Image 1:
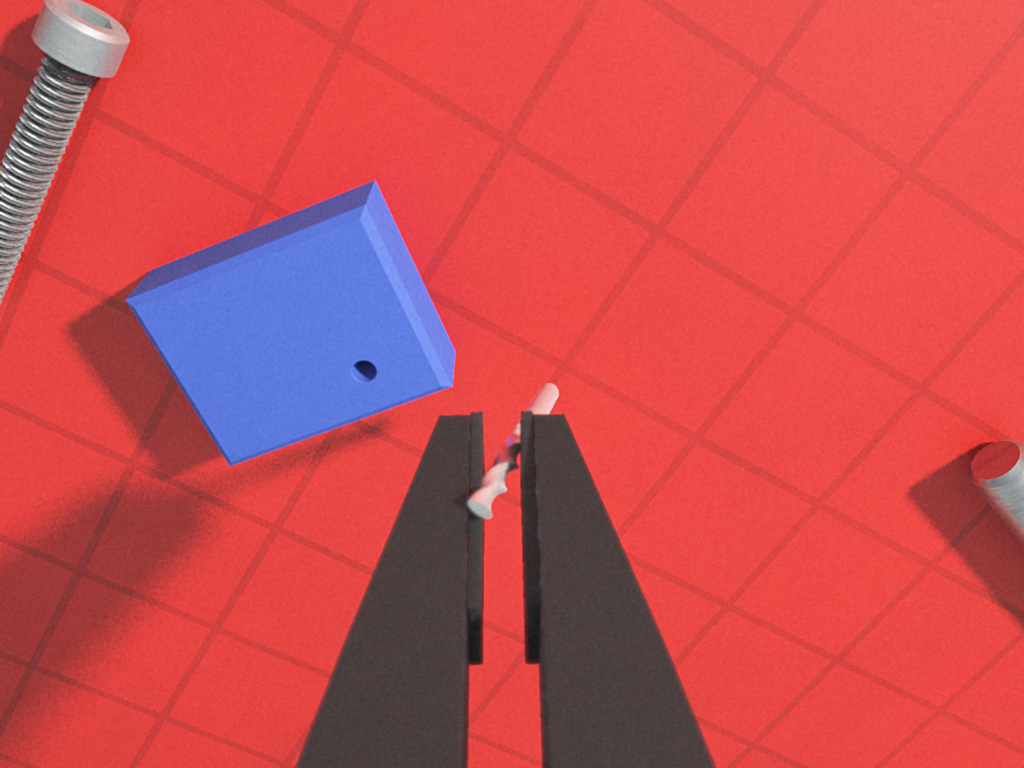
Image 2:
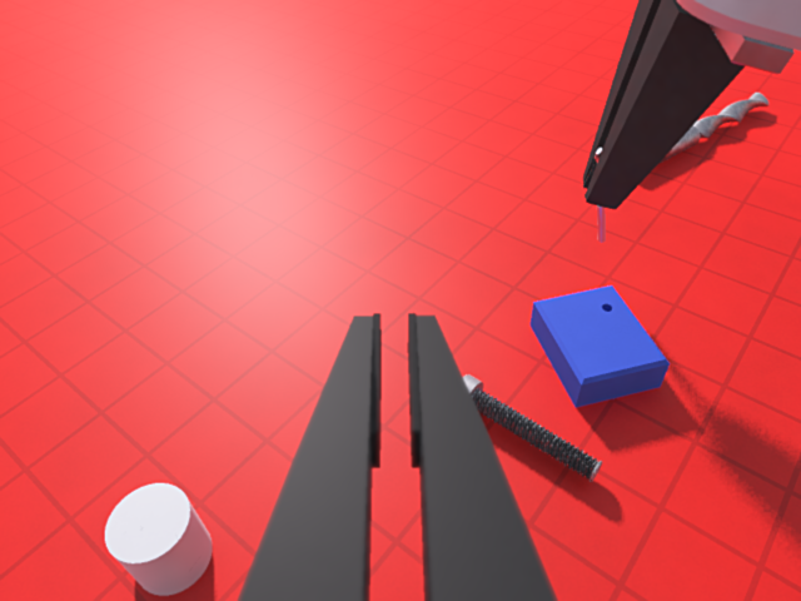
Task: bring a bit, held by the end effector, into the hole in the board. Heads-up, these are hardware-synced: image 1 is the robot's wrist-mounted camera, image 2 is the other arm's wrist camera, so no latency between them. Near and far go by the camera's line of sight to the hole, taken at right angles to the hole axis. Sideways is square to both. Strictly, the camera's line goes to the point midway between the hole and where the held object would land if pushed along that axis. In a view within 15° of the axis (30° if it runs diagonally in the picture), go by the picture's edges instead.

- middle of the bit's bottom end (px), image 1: (549,392)
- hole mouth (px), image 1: (364,371)
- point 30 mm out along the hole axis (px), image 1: (338,467)
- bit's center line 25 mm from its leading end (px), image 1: (520,440)
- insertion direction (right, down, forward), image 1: [-0.01, -0.47, 0.88]
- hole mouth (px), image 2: (607,307)
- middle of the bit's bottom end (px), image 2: (602,240)
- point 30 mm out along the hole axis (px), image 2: (623,248)
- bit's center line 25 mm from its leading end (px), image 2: (600,199)
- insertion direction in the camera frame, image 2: [0.05, 0.71, 0.70]
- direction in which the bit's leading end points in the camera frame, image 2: [0.28, 0.55, 0.79]
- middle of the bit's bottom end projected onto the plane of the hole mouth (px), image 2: (597,256)
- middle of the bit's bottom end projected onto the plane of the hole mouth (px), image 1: (546,366)

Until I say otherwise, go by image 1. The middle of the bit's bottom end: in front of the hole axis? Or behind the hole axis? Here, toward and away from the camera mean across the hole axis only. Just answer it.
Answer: in front

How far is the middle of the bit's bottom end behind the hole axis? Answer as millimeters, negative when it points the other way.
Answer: -3.8

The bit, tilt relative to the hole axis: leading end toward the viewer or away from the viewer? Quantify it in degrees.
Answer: 11 degrees away

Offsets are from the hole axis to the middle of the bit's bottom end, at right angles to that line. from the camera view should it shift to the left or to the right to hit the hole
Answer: to the left

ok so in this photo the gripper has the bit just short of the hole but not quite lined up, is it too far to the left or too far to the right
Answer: too far to the right

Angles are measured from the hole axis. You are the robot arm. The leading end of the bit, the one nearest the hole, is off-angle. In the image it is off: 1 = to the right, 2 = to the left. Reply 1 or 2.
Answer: 1

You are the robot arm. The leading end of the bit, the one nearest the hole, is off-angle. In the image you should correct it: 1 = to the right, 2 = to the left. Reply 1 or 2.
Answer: 2

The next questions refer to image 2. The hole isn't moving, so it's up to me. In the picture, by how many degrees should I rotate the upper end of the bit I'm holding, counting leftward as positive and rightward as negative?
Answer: -9°

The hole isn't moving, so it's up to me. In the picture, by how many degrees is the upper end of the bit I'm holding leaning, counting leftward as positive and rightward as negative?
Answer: 9°

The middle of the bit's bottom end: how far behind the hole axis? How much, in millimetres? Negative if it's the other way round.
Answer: 29.4
